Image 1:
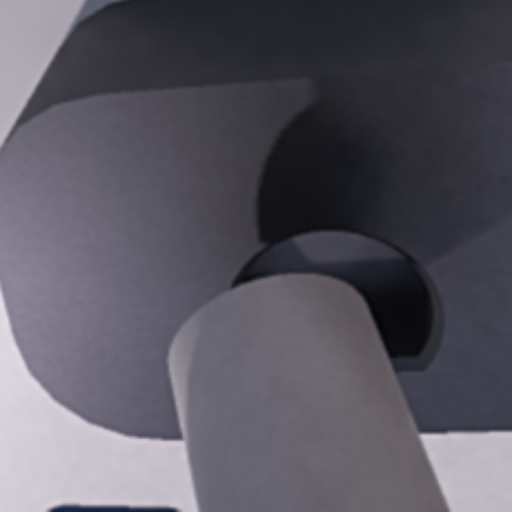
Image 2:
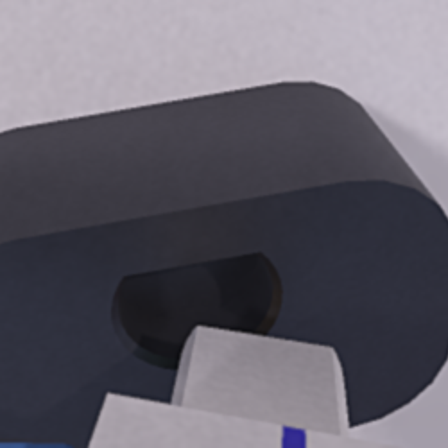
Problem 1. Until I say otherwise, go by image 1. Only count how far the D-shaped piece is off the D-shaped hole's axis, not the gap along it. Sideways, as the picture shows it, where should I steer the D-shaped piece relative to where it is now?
Further right
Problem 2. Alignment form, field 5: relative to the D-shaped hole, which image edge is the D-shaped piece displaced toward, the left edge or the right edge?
Left edge
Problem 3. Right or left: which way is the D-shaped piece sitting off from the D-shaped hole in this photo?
left
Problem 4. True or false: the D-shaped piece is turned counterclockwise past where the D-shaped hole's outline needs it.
False
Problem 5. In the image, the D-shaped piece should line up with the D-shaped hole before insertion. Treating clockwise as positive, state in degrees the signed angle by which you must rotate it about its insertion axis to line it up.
-10°
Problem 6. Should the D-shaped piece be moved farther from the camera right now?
Yes
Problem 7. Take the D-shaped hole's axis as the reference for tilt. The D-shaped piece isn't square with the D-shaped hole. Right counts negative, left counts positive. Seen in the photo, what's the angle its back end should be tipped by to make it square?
18°
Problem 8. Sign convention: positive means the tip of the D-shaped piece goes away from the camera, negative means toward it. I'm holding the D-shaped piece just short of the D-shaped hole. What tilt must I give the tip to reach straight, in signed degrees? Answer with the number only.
15
